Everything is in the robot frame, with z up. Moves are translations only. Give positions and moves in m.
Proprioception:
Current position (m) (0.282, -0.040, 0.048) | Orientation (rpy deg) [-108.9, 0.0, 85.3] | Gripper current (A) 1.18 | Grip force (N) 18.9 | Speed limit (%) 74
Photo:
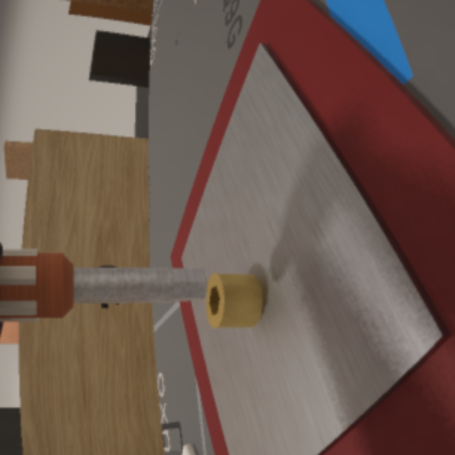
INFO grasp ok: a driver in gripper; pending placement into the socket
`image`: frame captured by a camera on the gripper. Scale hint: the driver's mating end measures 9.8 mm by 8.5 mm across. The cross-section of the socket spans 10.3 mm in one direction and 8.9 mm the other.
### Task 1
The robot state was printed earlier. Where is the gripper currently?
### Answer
(0.282, -0.040, 0.048)
